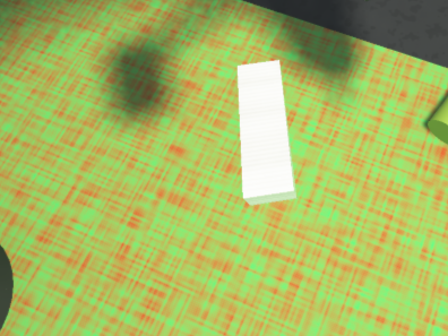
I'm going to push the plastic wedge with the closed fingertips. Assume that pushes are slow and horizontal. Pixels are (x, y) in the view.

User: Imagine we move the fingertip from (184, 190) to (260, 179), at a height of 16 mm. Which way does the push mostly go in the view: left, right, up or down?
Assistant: right

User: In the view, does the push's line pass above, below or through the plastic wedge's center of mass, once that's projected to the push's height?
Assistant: Below it

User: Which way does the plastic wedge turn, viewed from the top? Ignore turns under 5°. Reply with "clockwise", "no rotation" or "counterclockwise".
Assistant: counterclockwise
